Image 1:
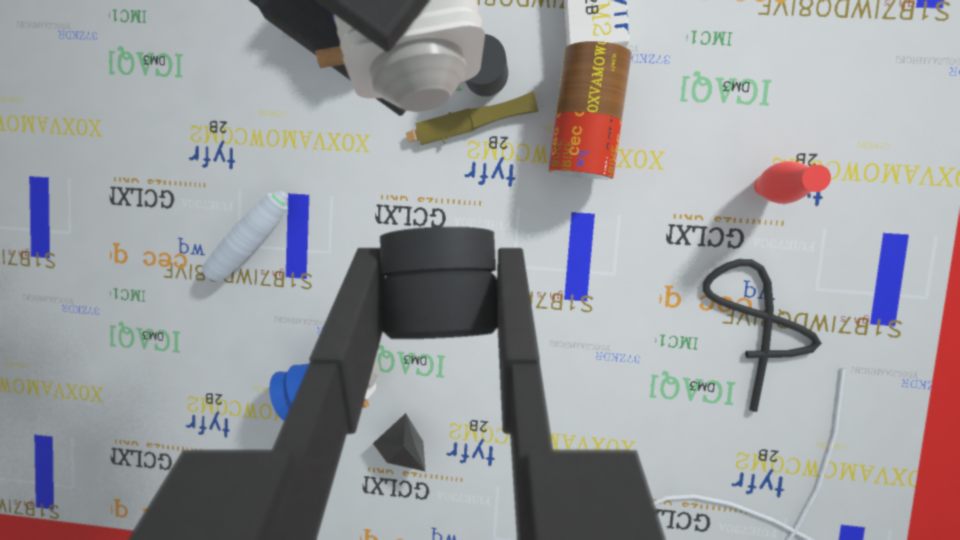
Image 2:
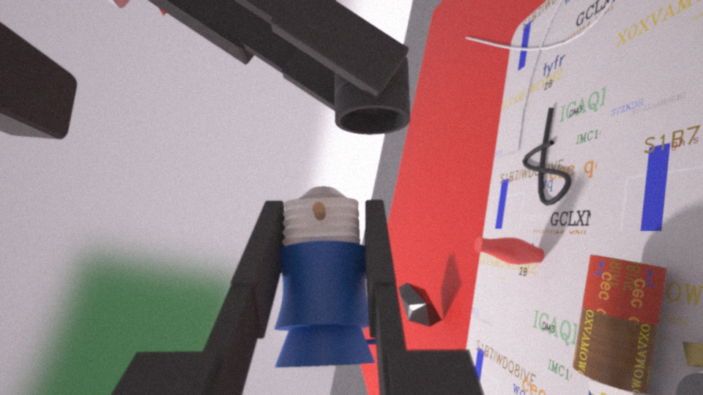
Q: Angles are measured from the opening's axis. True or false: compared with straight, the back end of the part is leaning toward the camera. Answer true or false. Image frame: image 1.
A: false
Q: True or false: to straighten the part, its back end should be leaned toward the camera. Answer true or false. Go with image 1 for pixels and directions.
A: true
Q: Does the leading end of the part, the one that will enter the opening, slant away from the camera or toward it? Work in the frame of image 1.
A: toward
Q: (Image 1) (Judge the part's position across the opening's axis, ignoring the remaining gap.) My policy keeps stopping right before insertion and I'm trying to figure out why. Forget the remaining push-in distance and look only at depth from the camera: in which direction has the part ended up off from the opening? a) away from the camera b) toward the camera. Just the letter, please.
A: b
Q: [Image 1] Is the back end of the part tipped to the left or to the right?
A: left
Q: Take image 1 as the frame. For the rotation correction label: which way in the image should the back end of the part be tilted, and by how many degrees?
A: Right, 10°
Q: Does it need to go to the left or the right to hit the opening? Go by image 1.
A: right
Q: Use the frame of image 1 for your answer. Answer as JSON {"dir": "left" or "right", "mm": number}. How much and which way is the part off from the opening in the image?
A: {"dir": "left", "mm": 1.5}
